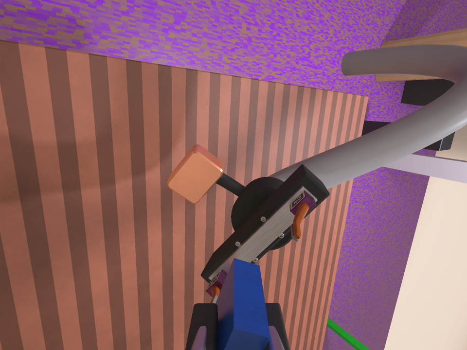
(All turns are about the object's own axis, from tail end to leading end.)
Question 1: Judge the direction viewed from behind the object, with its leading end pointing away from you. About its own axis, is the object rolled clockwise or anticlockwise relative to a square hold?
clockwise

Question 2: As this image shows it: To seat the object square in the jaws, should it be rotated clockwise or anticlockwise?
anticlockwise

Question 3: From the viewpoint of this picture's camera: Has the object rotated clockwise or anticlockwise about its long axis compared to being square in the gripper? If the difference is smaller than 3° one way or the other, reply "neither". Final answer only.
clockwise

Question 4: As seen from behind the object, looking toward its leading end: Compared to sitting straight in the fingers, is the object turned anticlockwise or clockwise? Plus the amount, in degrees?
20° clockwise
